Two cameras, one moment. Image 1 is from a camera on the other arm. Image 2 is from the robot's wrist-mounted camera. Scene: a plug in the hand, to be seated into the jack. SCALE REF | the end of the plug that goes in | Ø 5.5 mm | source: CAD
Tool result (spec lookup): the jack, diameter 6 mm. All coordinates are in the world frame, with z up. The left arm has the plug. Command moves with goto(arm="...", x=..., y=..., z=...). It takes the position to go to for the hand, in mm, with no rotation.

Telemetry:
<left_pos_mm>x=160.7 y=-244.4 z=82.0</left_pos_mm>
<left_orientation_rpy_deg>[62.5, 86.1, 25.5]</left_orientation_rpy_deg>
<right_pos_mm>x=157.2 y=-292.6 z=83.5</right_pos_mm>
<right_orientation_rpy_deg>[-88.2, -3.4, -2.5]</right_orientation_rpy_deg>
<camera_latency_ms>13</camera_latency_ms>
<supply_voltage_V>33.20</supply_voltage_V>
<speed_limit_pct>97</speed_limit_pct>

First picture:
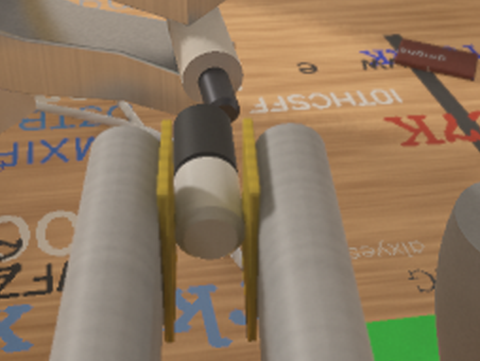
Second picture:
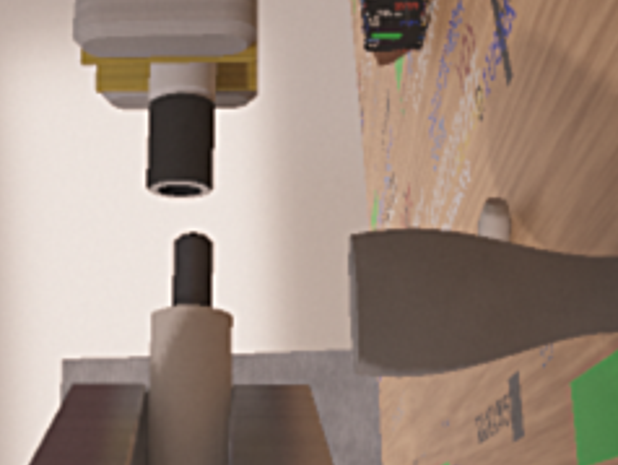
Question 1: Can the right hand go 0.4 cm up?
goto(arm="right", x=157.2, y=-292.6, z=87.5)
